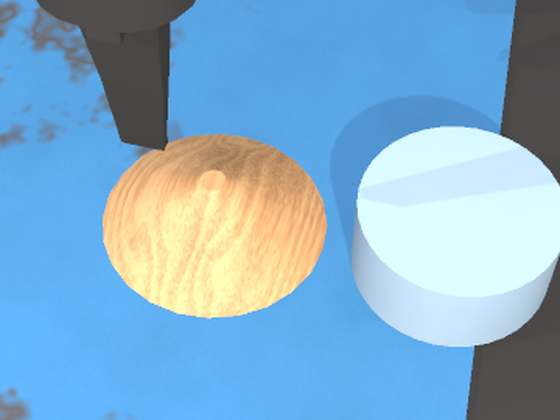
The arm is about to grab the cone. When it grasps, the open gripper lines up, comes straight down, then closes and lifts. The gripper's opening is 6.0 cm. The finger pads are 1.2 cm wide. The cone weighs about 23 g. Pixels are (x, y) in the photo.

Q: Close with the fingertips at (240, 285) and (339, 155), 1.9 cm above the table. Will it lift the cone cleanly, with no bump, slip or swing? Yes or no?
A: No
